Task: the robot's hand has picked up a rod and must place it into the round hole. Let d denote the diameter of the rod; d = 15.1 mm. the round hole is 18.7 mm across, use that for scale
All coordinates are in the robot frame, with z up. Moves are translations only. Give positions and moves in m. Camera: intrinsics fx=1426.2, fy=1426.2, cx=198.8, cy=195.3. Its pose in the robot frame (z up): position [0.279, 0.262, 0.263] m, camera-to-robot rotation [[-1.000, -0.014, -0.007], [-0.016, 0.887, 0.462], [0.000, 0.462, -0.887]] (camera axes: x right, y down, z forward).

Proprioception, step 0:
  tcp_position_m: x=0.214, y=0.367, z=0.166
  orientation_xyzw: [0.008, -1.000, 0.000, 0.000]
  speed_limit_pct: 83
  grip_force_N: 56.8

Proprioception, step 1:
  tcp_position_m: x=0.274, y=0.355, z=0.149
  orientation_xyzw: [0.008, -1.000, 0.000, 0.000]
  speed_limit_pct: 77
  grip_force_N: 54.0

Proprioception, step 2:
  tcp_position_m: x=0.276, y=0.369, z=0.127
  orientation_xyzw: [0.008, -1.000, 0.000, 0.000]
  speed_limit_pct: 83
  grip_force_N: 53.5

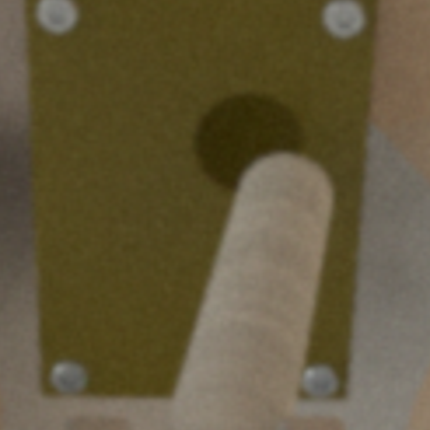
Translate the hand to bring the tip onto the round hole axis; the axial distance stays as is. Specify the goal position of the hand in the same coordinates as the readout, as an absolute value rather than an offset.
x=0.282, y=0.366, z=0.127

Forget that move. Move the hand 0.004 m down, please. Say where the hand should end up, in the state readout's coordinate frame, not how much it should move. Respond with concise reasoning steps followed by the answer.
Now at x=0.276, y=0.369, z=0.127
Move by x=0.000, y=0.000, z=-0.004
x: 0.276 + 0.000 = 0.276
y: 0.369 + 0.000 = 0.369
z: 0.127 - 0.004 = 0.123
=> x=0.276, y=0.369, z=0.123

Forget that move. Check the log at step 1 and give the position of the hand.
x=0.274, y=0.355, z=0.149
